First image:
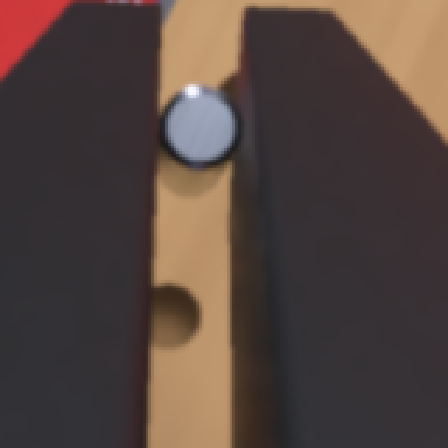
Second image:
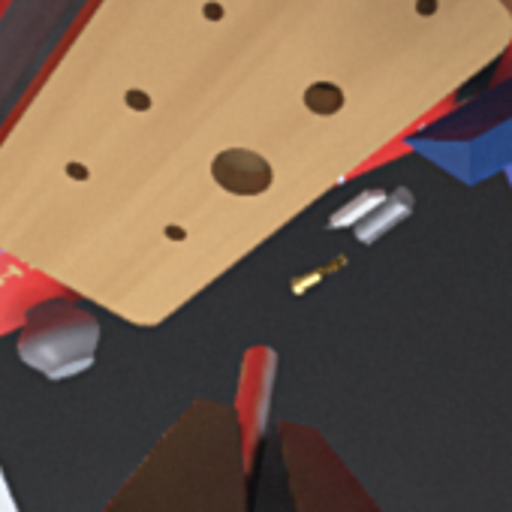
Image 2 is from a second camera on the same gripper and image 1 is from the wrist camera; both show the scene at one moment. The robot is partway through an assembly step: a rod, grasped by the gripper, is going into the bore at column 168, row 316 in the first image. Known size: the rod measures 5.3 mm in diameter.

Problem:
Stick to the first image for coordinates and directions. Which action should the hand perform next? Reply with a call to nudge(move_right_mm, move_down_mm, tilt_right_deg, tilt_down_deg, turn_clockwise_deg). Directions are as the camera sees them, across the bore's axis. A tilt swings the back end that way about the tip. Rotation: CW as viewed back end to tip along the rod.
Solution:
nudge(-1.1, 12.0, 0, 0, 0)
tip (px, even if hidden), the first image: (189, 164)
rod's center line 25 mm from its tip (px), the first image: (198, 134)
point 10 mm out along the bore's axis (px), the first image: (169, 316)
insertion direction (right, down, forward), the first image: [-0.03, 0.08, 1.00]
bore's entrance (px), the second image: (323, 98)
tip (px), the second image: (262, 355)
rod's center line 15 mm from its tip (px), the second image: (247, 440)
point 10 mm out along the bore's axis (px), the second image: (316, 143)
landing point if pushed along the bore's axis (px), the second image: (299, 152)
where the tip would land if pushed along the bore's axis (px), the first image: (179, 196)

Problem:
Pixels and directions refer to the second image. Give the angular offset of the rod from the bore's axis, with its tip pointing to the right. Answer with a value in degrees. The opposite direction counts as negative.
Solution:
0
